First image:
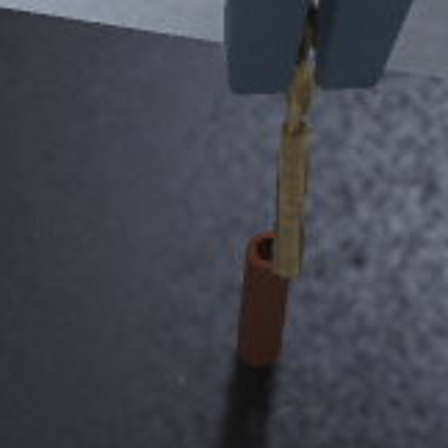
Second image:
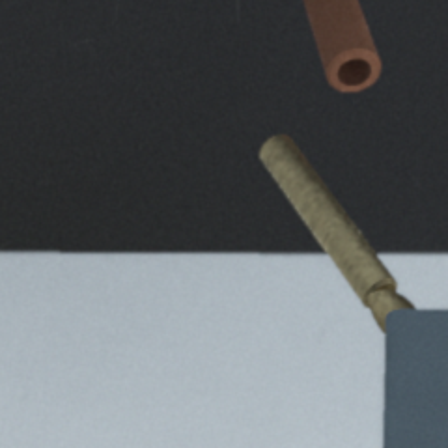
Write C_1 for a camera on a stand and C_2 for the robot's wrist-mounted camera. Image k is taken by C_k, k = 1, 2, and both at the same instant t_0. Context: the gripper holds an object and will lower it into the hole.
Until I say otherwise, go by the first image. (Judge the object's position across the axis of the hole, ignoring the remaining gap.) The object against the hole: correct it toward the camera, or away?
away
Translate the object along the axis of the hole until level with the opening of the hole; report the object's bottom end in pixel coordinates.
[280, 314]
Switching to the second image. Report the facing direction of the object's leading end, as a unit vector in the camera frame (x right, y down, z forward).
[-0.51, -0.55, 0.66]
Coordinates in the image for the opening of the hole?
[354, 72]
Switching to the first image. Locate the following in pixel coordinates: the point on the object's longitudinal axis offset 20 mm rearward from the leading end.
[293, 159]
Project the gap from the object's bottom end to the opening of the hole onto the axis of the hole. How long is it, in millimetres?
11.2 mm
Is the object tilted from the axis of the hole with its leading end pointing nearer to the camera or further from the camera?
nearer
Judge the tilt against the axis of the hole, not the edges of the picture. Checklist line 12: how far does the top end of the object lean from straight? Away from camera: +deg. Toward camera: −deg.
16°
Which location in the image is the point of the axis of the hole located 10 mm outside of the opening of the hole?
[274, 210]
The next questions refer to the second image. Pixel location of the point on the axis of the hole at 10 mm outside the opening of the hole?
[371, 123]
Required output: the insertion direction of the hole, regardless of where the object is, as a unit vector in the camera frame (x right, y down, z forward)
[-0.25, -0.61, 0.75]
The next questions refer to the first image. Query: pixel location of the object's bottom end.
[286, 270]
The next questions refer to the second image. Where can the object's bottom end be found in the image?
[274, 147]
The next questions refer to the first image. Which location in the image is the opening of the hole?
[270, 249]
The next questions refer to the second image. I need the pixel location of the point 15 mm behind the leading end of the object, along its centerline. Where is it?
[333, 228]
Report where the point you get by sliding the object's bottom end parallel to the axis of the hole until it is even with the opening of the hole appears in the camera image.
[261, 88]
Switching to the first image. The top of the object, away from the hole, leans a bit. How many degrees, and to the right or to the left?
3° to the left
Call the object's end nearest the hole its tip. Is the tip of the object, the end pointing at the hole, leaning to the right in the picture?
Yes
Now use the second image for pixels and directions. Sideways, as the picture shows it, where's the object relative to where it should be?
Too far left
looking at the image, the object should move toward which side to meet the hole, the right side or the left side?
the right side
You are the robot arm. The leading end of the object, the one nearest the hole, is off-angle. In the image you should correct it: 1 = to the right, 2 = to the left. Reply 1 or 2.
1
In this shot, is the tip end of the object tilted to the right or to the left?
It's tilted to the left.
